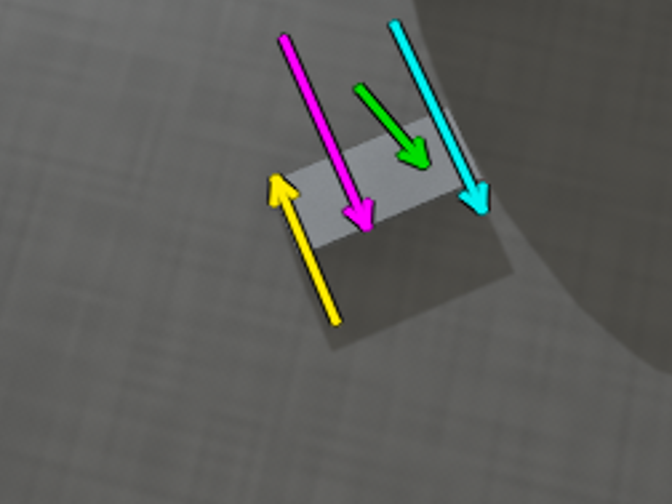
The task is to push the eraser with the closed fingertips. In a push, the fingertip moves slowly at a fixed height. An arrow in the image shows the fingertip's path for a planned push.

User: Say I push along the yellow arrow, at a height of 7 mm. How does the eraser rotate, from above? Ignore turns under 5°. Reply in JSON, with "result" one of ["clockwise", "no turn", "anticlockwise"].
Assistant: {"result": "clockwise"}
